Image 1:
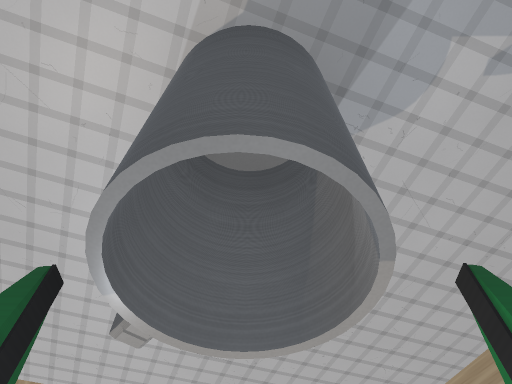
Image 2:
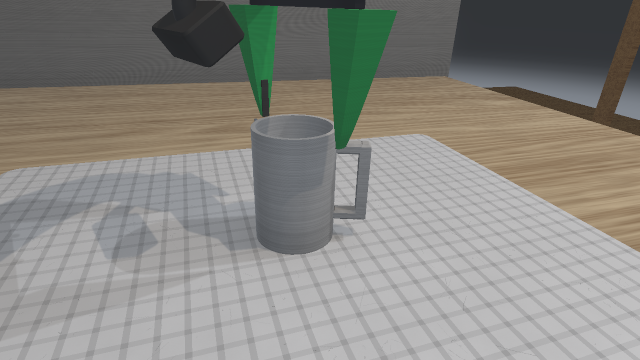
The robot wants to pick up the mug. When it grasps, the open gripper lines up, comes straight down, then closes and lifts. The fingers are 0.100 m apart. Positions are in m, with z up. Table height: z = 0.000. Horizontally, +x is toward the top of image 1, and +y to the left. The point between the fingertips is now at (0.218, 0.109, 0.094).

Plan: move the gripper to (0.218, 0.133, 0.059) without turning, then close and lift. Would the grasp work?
No.

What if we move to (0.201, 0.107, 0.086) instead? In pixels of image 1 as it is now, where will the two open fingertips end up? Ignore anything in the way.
(95, 295) and (435, 295)

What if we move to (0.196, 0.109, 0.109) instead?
(59, 382) and (459, 382)

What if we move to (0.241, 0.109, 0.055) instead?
(94, 125) and (424, 123)

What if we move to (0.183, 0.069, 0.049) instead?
(232, 252) and (478, 252)

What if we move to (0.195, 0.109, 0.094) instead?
(84, 329) and (433, 328)

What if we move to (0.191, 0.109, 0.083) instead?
(100, 308) and (417, 307)
